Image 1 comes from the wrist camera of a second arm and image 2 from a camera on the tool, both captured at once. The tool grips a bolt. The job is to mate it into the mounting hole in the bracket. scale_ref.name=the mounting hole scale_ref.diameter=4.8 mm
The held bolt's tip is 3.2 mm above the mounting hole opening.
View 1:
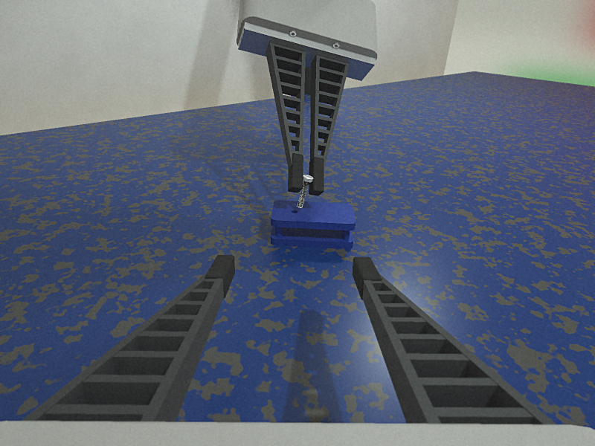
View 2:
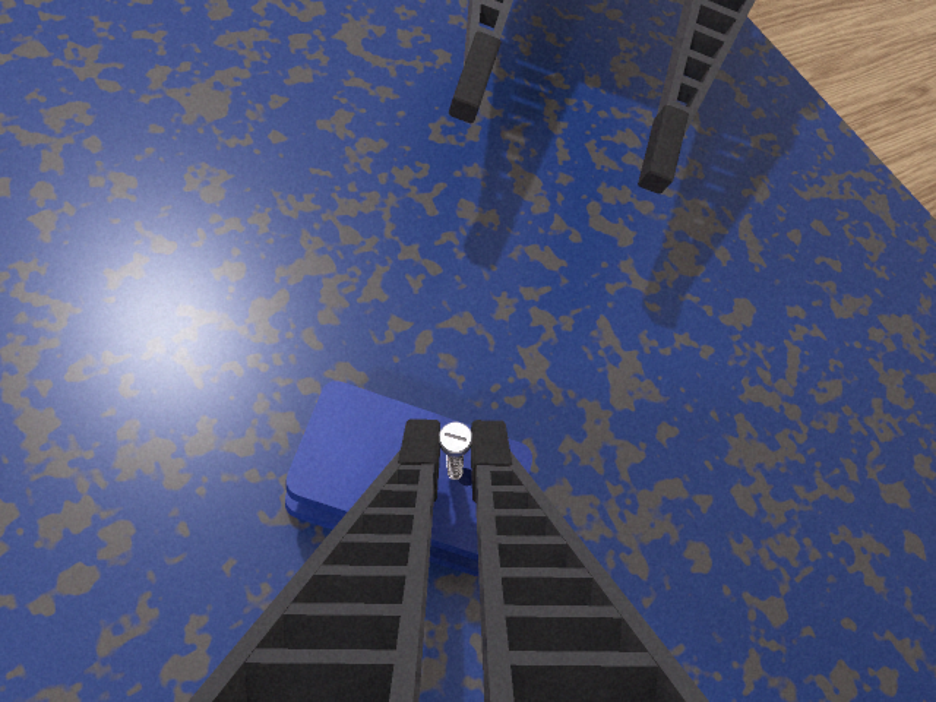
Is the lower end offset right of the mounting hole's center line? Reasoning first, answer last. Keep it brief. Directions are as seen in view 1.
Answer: Lower end at (299, 207), mounting hole at (294, 211)
Gap along the axis ≈ 3.2 mm
Pushed straight in, it lands at (299, 211)
Its miss has a component of 4.9 px right
Scale that way ≈ 1.41 px/mm
Offset = 4.9 / 1.41 = 3.5 mm
=> yes

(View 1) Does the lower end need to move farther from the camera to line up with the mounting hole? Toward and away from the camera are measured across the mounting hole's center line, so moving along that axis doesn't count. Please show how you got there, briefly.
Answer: View 1: lower end at (299, 207), mounting hole at (294, 211)
View 2: lower end at (455, 472), mounting hole at (466, 477)
Let g be the gap along the axis, d the offset away from view 1's camera, and s the offset to the right in view 1
s ≈ 3.5 mm
In view 1 it looks 3.4 mm out along the axis: 0.89 g + 0.45 d = 3.4
In view 2 it looks -0.7 mm out along the axis: 0.39 g - 0.87 d - 0.29 s = -0.7
Solving: g = 3.3 mm, d = 1.1 mm
=> no
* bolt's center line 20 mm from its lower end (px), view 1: (306, 181)
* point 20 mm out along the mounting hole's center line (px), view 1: (295, 185)
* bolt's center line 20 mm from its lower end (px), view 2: (455, 442)
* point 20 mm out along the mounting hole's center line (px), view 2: (485, 449)
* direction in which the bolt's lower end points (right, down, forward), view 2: [-0.02, 0.48, 0.88]
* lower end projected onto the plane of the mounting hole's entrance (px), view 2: (452, 476)

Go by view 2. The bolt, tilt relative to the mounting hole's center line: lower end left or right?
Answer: right

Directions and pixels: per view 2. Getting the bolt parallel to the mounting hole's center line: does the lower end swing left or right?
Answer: left
